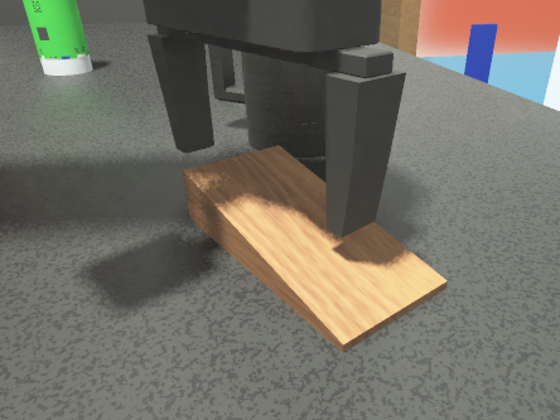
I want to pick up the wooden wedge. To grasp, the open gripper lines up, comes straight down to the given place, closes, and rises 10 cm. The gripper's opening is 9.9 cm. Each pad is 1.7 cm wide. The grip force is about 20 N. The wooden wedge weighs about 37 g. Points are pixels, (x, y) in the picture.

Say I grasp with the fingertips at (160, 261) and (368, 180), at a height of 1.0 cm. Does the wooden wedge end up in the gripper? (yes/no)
yes
